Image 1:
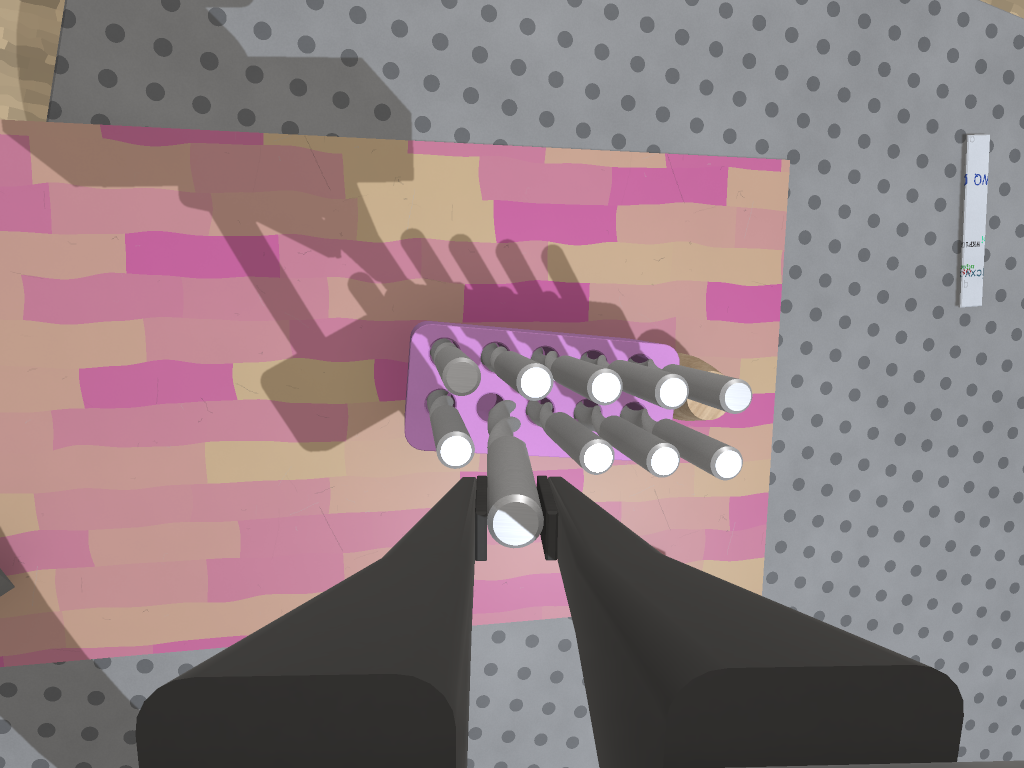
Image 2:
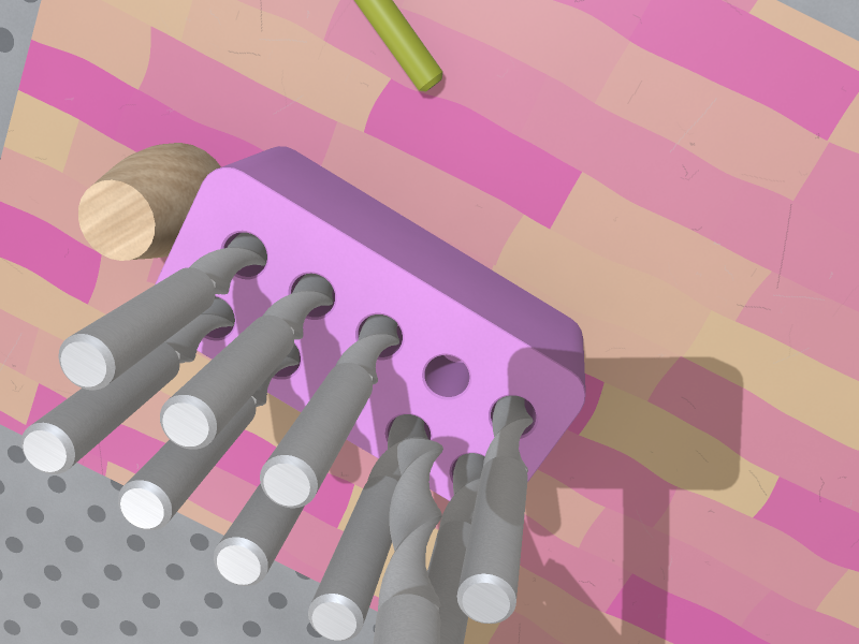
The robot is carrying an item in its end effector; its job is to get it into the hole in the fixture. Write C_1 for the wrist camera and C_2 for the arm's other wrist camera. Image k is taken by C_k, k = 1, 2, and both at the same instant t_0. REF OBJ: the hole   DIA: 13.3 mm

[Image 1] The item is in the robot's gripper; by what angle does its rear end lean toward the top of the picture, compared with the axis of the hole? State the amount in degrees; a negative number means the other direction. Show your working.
Leading end at (502, 409)
50 mm back along its center line: (506, 443)
If it were straight, that would be at (527, 438)
The difference has a component of 4.6 px toward the bottom of the picture
At about 3.15 px/mm, that's 4.6 / 3.15 = 1.5 mm
Its rear end leans asin(1.5 / 50) = 2° that way, so its leading end points toward the top of the picture
Answer: -2

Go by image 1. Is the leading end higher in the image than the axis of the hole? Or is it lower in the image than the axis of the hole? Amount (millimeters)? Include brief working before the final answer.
Leading end at (502, 409), hole at (491, 407)
Gap along the axis ≈ 35.1 mm
Pushed straight in, it lands at (490, 396)
Its miss has a component of 11.6 px toward the top of the picture
Scale that way ≈ 2.19 px/mm
Offset = 11.6 / 2.19 = 5.3 mm
Answer: 5.3 mm higher
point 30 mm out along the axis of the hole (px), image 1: (501, 420)
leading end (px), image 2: (420, 447)
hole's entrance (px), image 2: (446, 377)
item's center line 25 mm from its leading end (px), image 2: (416, 502)
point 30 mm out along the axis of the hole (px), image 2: (430, 421)
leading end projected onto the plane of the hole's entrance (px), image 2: (440, 392)
